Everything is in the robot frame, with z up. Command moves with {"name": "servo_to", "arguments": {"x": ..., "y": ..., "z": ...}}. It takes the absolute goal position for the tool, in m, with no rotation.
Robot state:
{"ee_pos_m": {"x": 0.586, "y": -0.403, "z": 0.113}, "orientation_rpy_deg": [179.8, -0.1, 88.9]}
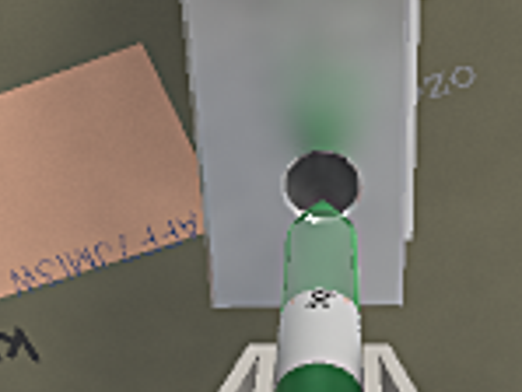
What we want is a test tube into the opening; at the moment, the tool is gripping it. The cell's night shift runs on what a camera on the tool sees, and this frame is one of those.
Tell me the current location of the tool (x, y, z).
{"x": 0.586, "y": -0.403, "z": 0.113}
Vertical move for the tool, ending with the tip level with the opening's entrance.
{"name": "servo_to", "arguments": {"x": 0.586, "y": -0.403, "z": 0.105}}
